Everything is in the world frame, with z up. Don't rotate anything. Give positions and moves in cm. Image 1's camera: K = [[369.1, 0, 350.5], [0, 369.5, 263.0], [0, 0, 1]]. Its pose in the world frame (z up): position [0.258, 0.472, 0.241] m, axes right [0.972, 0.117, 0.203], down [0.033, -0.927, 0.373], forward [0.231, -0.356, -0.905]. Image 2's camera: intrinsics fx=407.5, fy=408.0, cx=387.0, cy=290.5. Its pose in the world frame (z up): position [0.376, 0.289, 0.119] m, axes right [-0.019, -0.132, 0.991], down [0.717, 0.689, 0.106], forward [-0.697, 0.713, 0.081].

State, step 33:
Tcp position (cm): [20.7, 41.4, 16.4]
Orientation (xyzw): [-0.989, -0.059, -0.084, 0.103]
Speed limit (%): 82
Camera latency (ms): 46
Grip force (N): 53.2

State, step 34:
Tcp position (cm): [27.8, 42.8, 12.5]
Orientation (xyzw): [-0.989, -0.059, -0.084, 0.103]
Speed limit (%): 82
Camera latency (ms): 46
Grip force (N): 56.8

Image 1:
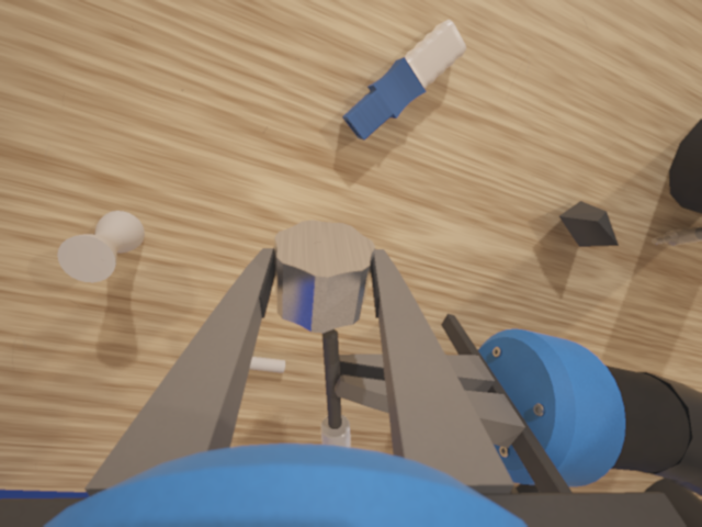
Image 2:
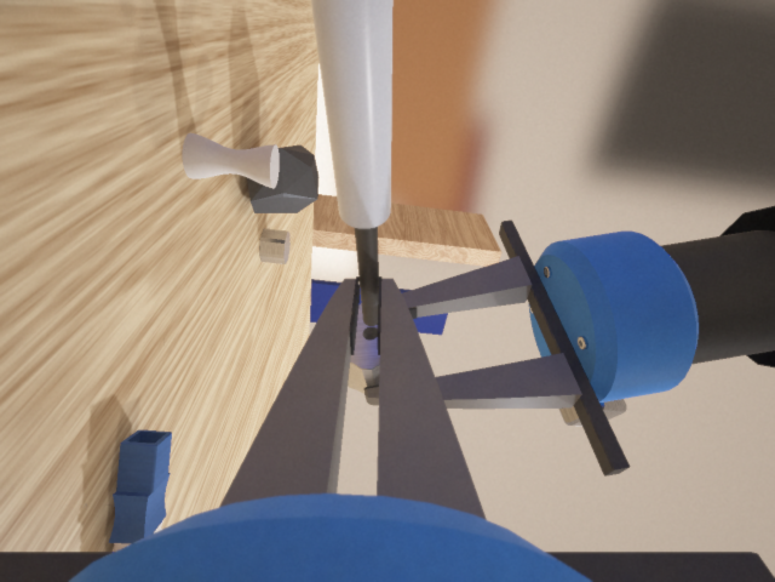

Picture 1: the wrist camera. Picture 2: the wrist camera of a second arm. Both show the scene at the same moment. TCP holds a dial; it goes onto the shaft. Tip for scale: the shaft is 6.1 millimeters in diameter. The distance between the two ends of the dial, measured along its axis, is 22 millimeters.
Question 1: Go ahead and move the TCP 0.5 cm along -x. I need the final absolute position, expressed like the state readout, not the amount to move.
[27.3, 42.8, 12.5]

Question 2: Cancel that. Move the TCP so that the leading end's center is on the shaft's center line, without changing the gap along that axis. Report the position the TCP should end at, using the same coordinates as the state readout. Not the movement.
[28.1, 42.8, 12.6]

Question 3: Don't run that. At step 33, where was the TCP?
[20.7, 41.4, 16.4]
